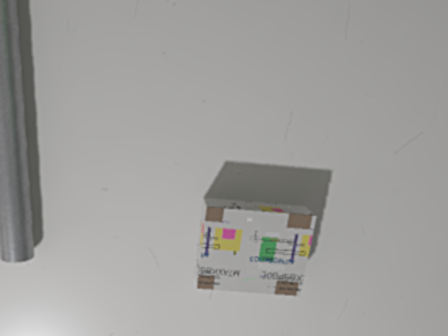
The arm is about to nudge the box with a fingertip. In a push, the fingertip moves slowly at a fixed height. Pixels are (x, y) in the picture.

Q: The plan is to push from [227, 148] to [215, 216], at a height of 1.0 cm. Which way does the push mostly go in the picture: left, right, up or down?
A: down

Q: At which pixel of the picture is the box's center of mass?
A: [251, 246]

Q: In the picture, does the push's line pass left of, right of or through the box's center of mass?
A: Left of it

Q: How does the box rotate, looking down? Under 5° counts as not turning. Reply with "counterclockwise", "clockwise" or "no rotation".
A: counterclockwise
